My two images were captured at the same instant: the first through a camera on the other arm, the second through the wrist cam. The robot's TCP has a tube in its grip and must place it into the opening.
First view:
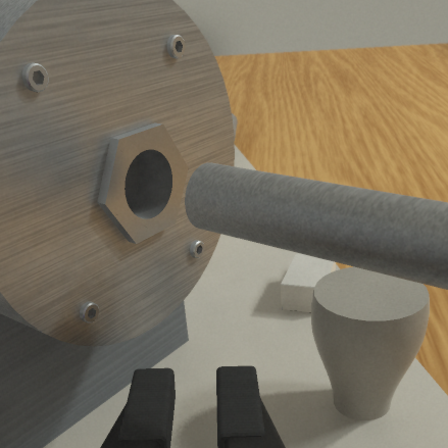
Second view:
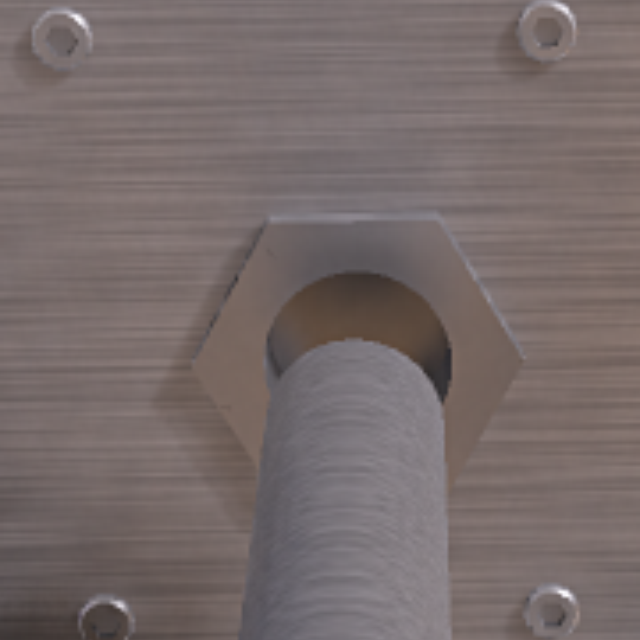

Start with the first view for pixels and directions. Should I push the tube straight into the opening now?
Yes. It's lined up and straight, so slide it straight in.
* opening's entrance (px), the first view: (149, 184)
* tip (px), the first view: (206, 196)
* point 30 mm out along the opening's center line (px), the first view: (262, 208)
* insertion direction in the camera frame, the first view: [-0.80, -0.29, 0.52]
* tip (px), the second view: (355, 426)
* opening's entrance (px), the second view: (358, 364)
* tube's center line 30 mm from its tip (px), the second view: (348, 567)
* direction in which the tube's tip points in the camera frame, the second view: [-0.04, -0.46, 0.89]
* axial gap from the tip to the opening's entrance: 16.1 mm
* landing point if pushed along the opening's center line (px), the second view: (357, 362)
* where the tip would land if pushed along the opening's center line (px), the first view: (149, 184)
